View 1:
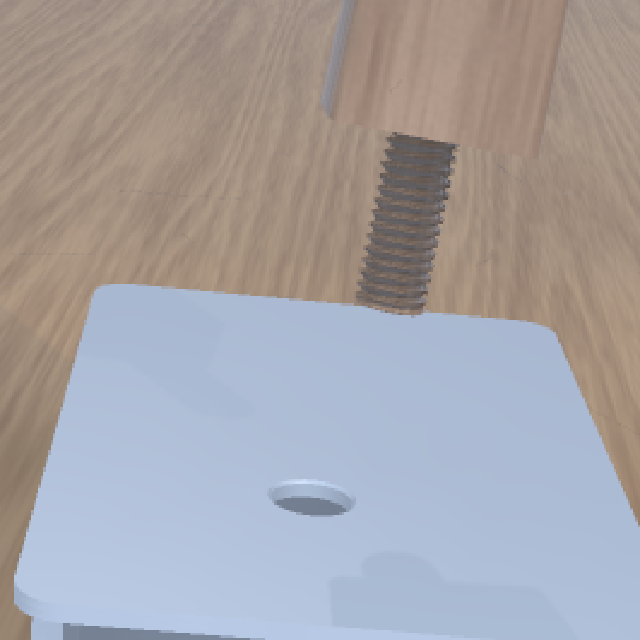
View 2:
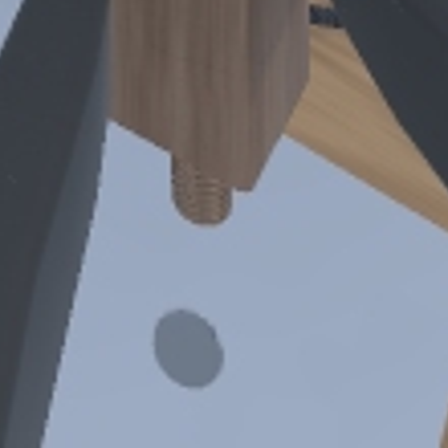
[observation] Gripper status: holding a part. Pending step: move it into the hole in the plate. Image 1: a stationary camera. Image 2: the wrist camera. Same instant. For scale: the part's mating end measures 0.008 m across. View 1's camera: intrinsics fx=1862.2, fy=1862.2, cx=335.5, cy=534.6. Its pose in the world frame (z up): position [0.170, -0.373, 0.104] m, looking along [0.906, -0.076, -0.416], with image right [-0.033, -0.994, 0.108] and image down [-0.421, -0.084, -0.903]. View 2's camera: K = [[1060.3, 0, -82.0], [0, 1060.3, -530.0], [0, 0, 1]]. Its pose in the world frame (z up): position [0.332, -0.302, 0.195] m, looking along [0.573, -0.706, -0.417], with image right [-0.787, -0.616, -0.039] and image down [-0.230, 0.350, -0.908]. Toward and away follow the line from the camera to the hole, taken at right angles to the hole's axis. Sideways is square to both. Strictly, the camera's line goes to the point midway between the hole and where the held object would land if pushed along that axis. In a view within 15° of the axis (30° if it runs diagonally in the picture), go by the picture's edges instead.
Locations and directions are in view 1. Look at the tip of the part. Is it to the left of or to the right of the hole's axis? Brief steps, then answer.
Bottom at (389, 306), hole at (312, 497)
Gap along the axis ≈ 22.0 mm
Pushed straight in, it lands at (365, 493)
Its miss has a component of 52.8 px right
Scale that way ≈ 8.96 px/mm
Offset = 52.8 / 8.96 = 5.9 mm
So: right
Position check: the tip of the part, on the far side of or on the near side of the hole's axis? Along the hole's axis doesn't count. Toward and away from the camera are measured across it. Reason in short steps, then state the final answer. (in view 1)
View 1: bottom at (389, 306), hole at (312, 497)
View 2: bottom at (202, 200), hole at (187, 346)
Let g be the gap along the axis, d the offset away from view 1's camera, and s the offset to the right in view 1
s ≈ 5.9 mm
In view 1 it looks 21.3 mm out along the axis: 0.92 g + 0.4 d - 0.01 s = 21.3
In view 2 it looks -0.4 mm across the axis (right is positive): -0.92 d + 0.38 s = -0.4
Solving: g = 22.0 mm, d = 2.9 mm
So: far side
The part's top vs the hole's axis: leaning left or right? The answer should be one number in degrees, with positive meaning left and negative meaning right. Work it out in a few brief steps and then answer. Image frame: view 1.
Bottom at (389, 306)
20 mm back along its center line: (427, 120)
If it were straight, that would be at (412, 121)
The difference has a component of 15.0 px right
At about 9.65 px/mm, that's 15.0 / 9.65 = 1.6 mm
Its top leans asin(1.6 / 20) = 5° that way, so its bottom points left
So: -5
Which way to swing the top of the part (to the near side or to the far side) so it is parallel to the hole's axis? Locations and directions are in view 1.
near side
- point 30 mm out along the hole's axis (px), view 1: (341, 235)
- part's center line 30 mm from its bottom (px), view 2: (201, 21)
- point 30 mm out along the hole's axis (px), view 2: (203, 213)
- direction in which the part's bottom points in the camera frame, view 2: [0.08, 0.96, 0.28]
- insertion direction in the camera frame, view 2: [0.04, 0.91, 0.42]
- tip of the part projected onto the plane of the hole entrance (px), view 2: (190, 295)
